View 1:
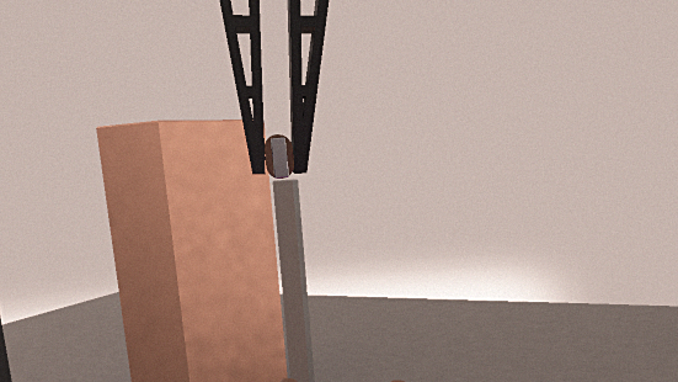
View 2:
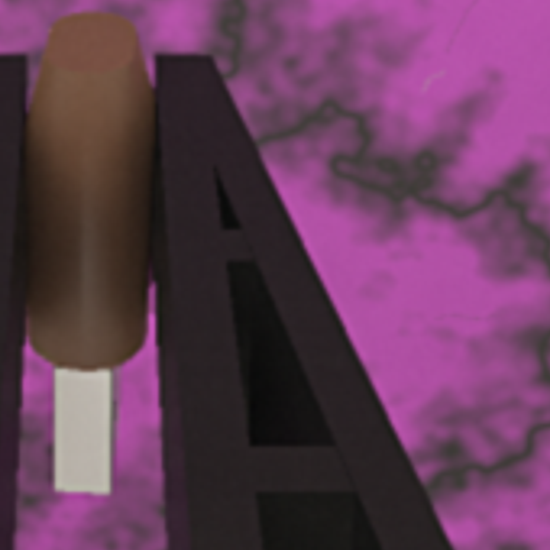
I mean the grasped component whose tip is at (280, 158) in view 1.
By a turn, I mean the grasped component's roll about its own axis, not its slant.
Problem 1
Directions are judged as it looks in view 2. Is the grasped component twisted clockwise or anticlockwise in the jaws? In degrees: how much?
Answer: clockwise, 4 deg
